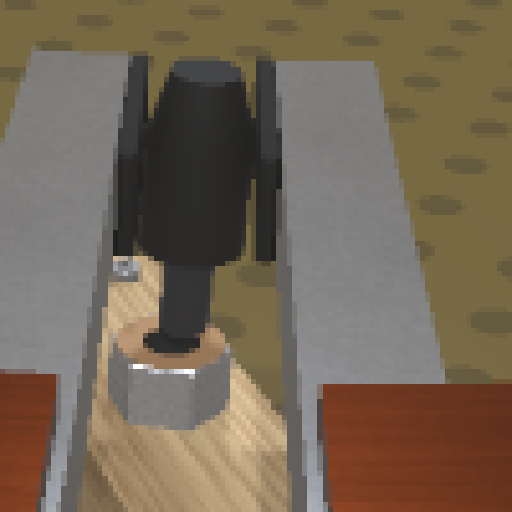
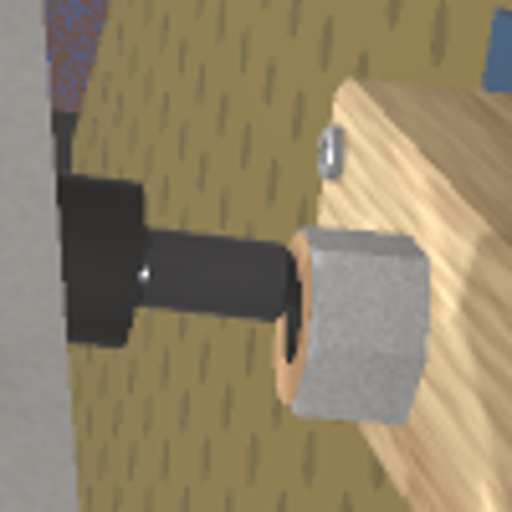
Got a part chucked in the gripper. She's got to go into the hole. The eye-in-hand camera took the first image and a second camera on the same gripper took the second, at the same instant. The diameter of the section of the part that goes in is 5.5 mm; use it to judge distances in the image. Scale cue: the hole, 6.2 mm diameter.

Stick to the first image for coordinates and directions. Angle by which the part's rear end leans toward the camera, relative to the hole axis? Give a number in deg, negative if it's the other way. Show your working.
If it were straight, the part would be seen about 59° from end-on
It's seen about 60° from end-on
Its rear end leans 60 - 59 = 1° away from the camera, so its tip points toward the camera
So: -1

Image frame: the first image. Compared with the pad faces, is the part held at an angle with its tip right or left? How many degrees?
left, 3°

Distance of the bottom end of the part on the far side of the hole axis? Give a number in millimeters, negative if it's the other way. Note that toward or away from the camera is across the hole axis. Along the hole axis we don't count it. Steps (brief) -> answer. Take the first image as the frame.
The first image: tip at [182, 330], hole at [171, 341]
The second image: tip at [290, 284], hole at [293, 319]
Let g be the gap along the axis, d the offset away from the first image's camera, and s the offset to the right in the first image
s ≈ 1.1 mm
In the first image it looks 1.4 mm out along the axis: 0.86 g + 0.52 d = 1.4
In the second image it looks -2.4 mm across the axis (down is positive): -0.62 d - 0.79 s = -2.4
Solving: g = 0.1 mm, d = 2.5 mm
So: 2.5

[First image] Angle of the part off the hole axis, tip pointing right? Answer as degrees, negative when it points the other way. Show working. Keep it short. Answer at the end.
Tip at [182, 330]
30 mm back along its center line: [205, 84]
If it were straight, that would be at [197, 84]
The difference has a component of 7.9 px right
At about 9.78 px/mm, that's 7.9 / 9.78 = 0.8 mm
Its rear end leans asin(0.8 / 30) = 2° that way, so its tip points left
So: -2

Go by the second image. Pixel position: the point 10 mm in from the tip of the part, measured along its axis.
[144, 267]

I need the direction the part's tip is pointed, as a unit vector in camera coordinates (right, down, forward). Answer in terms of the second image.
[0.99, 0.12, 0.08]

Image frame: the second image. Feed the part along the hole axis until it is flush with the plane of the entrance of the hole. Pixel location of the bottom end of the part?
[293, 284]

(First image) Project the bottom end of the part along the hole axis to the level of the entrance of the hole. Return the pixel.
[182, 331]

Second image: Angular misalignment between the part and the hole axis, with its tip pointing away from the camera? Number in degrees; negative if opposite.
1
